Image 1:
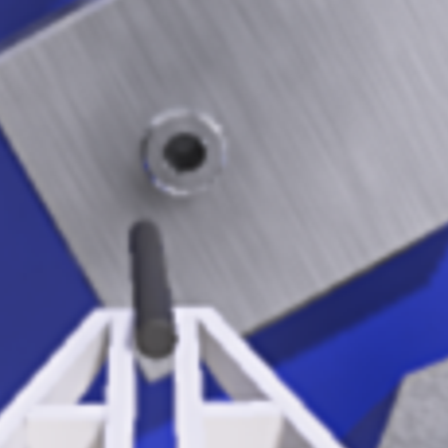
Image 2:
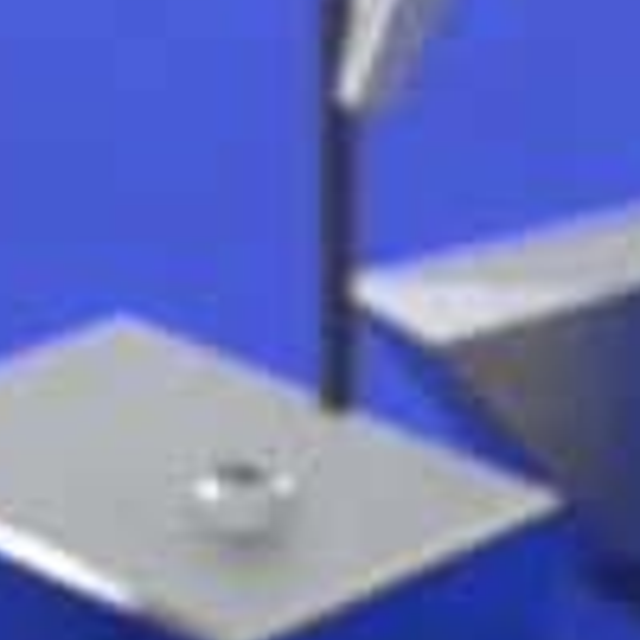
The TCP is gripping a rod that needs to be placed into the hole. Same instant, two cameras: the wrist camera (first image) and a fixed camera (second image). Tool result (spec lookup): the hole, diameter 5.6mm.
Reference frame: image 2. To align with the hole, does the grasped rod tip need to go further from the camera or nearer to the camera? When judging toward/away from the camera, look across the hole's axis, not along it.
further

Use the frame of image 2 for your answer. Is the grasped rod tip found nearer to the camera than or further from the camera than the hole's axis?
nearer

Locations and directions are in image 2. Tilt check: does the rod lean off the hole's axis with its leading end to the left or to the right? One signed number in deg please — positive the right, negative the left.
1.1
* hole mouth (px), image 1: (184, 153)
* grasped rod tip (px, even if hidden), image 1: (144, 234)
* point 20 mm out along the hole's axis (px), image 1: (188, 183)
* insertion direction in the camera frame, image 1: [0.04, -0.10, 0.99]
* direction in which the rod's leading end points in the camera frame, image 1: [0.02, -0.09, 1.00]
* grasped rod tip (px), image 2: (336, 410)
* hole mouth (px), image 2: (241, 472)
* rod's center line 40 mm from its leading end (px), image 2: (335, 46)
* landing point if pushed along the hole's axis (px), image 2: (335, 483)
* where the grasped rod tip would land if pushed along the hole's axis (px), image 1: (144, 219)
